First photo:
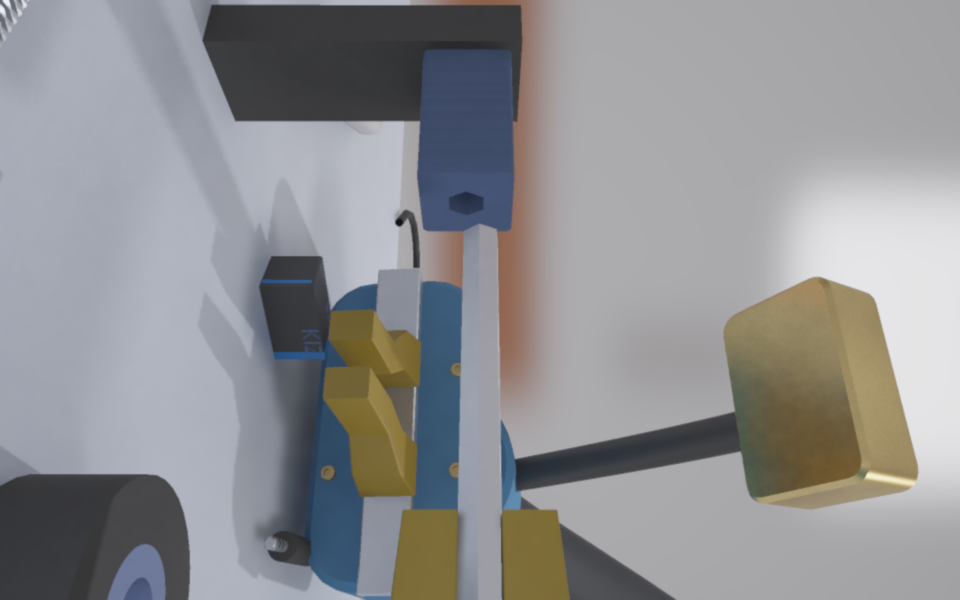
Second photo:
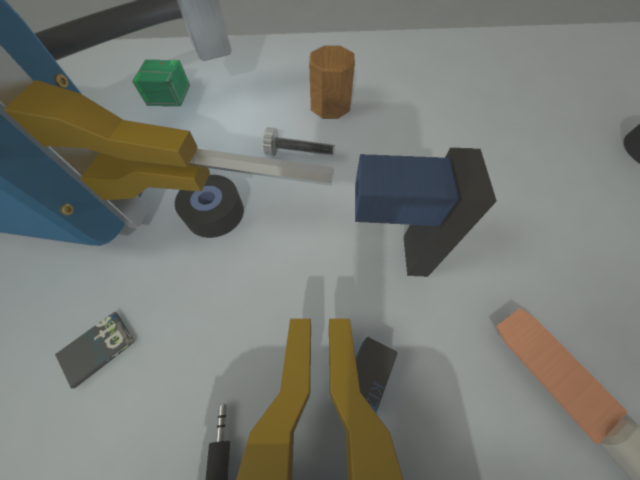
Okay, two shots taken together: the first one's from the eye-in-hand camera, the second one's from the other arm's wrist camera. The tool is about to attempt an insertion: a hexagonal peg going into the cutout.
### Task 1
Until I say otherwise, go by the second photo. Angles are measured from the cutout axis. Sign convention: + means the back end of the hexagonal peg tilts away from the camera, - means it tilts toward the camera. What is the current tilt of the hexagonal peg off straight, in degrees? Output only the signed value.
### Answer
+4.8
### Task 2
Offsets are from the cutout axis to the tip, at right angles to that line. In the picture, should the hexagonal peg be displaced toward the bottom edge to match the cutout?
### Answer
Yes
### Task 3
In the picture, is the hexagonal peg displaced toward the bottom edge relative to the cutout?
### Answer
No
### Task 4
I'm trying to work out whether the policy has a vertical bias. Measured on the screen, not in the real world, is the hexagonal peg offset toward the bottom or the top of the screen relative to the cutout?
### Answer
Top
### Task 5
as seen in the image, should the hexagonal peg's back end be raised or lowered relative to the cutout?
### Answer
it should be lowered.
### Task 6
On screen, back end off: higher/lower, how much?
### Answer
Higher, 5.5°
